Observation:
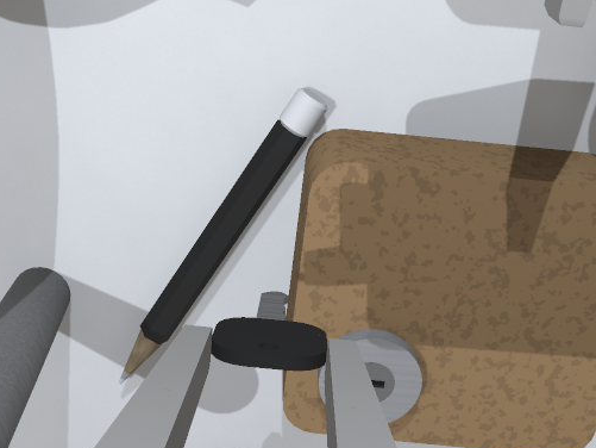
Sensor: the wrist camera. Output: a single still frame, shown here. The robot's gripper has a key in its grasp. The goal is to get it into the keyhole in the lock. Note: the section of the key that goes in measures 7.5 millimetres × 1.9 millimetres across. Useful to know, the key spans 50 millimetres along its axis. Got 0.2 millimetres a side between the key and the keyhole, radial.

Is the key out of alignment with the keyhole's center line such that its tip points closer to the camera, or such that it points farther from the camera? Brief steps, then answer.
If it were straight, the key would be seen about 29° from end-on
It's seen about 15° from end-on
Its tail end leans 29 - 15 = 14° closer to the camera, so its tip points farther from the camera
Answer: farther
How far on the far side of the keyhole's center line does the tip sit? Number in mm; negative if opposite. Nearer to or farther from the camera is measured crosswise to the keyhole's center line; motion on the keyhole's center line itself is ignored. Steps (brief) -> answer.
Tip at (276, 295), keyhole at (370, 383)
Gap along the axis ≈ 9.6 mm
Pushed straight in, it lands at (276, 277)
Its miss has a component of 113.7 px closer to the camera
Scale that way ≈ 3.24 px/mm
Offset = 113.7 / 3.24 = 35.1 mm
Answer: -35.1
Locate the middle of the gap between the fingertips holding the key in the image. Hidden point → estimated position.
(268, 351)
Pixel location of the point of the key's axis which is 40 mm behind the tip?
(269, 345)
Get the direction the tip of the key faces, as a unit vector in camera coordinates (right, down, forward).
[0.07, -0.13, 0.99]
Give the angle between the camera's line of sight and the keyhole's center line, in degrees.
35°
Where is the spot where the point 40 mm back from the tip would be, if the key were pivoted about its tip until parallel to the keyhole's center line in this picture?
(276, 388)
